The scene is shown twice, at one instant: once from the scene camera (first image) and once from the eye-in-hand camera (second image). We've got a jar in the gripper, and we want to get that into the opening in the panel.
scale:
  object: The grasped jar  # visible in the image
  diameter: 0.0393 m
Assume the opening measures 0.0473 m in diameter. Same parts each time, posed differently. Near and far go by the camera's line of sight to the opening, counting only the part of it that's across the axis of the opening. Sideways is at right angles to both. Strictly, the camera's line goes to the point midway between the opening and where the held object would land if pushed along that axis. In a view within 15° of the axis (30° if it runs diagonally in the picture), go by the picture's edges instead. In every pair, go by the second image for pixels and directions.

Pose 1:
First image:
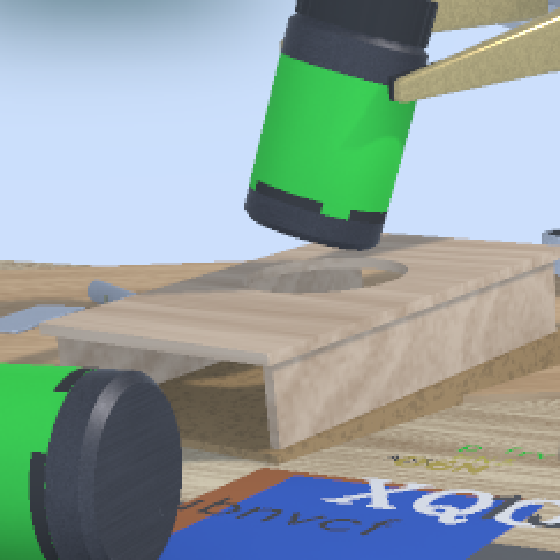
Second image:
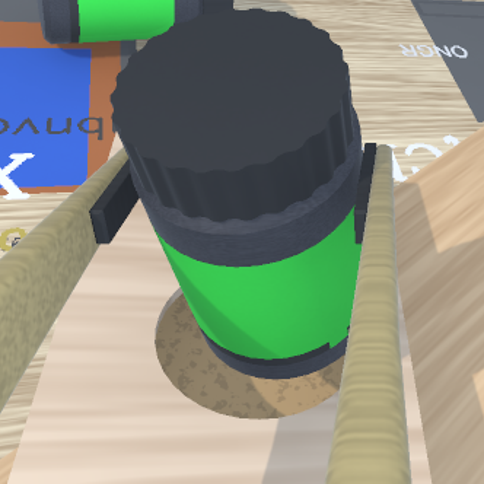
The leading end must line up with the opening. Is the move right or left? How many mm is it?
5 mm left

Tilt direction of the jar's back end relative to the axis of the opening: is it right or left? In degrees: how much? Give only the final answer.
13° left

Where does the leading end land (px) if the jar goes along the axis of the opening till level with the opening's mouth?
(283, 334)

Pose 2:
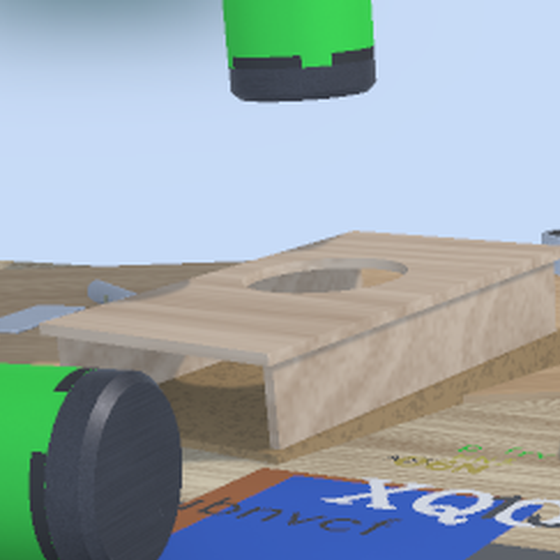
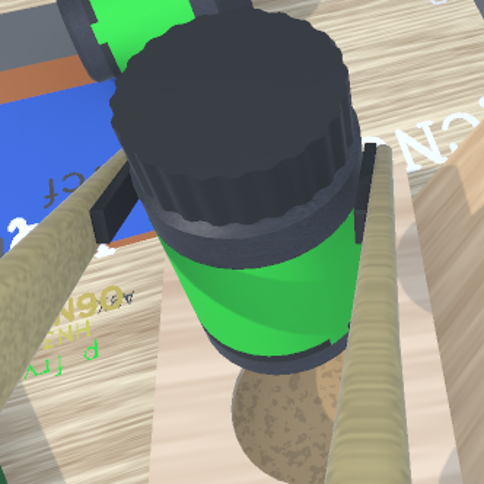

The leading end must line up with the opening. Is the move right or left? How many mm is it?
0 mm

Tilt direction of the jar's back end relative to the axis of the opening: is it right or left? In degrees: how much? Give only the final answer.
0°

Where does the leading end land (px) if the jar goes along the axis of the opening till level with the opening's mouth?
(314, 382)

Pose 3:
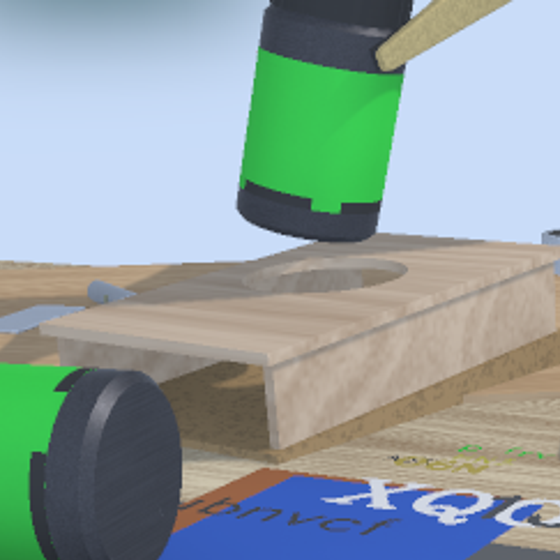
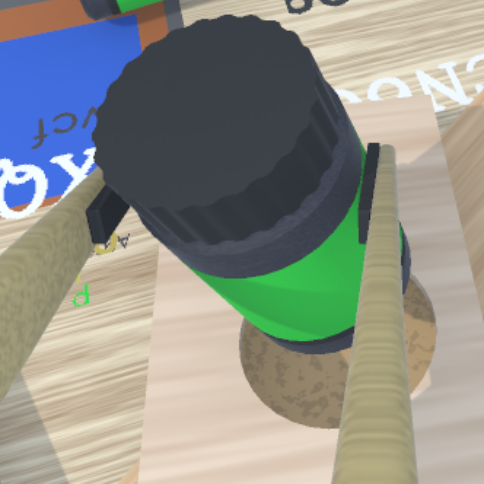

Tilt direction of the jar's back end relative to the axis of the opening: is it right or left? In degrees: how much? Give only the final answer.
12° left

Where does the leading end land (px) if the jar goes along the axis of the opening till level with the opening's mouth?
(335, 305)

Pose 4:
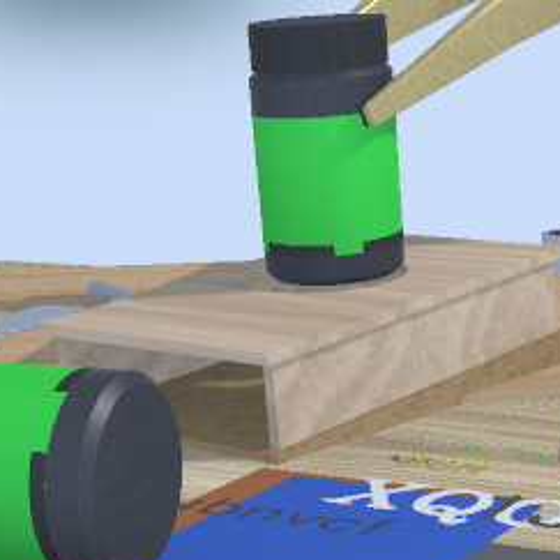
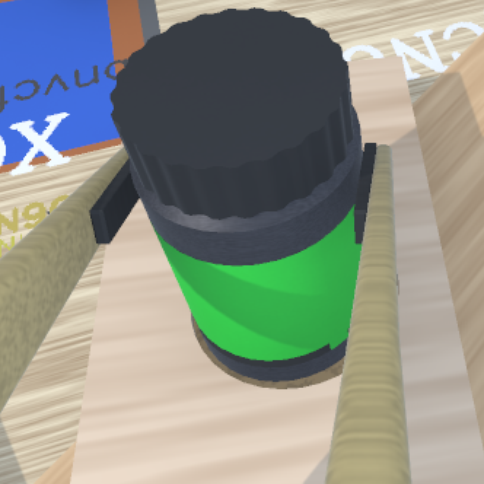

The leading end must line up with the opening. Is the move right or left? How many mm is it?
2 mm right

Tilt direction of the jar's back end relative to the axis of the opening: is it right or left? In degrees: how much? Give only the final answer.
0°

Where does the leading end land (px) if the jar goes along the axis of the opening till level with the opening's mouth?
(289, 303)
